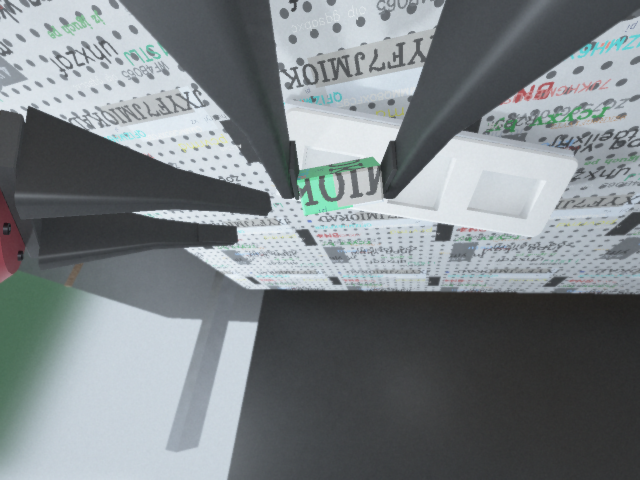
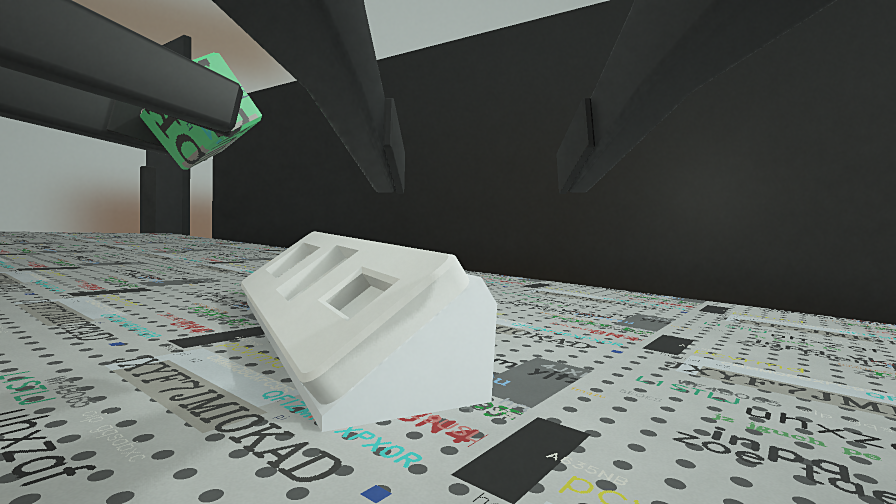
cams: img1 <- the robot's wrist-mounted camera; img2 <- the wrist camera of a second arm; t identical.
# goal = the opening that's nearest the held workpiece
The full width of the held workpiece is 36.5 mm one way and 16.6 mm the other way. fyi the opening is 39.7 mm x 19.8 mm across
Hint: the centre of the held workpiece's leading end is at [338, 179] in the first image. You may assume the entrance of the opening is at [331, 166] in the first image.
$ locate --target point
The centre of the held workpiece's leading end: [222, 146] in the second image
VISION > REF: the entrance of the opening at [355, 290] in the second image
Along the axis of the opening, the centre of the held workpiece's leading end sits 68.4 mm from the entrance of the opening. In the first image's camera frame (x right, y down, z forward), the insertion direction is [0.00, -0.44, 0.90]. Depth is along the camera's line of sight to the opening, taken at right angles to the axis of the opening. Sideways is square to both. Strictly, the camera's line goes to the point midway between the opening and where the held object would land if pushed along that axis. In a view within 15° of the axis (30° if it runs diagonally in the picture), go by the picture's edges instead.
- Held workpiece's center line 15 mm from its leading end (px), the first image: [340, 187]
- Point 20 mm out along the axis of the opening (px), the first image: [332, 172]
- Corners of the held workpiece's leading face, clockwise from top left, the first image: [302, 171], [370, 158], [373, 187], [307, 198]
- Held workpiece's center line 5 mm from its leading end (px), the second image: [212, 132]
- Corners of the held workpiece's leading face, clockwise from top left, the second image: [187, 169], [222, 140], [260, 120], [222, 151]
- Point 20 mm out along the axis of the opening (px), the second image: [325, 249]
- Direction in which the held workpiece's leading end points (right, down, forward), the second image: [0.48, 0.80, 0.35]
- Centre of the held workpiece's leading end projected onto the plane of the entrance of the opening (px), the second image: [340, 302]
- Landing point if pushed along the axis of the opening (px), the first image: [333, 156]
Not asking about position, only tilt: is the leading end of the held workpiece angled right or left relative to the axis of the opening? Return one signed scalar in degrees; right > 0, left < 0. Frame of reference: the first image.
0
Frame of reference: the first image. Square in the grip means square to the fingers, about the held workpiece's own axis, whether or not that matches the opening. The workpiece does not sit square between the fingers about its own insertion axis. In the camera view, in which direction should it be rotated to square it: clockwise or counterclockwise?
Clockwise
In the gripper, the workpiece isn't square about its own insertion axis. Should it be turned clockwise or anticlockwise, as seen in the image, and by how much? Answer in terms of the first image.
clockwise, 10°
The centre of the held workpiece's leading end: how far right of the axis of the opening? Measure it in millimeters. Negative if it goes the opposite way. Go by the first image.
1
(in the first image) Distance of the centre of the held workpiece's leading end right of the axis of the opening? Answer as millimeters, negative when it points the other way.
1
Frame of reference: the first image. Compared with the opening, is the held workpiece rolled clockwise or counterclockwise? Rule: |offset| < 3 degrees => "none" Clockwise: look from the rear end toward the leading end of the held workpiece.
Counterclockwise
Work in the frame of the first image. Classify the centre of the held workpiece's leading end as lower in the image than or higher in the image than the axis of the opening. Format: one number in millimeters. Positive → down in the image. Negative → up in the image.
-8
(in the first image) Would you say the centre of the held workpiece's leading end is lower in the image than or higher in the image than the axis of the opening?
Higher
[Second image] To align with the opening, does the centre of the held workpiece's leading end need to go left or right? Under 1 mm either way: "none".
Right
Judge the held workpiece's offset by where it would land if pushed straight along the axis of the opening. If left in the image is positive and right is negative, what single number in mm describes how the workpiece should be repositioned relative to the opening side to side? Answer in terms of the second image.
-7 mm
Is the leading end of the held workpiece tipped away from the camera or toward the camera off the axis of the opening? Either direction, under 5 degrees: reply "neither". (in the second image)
neither
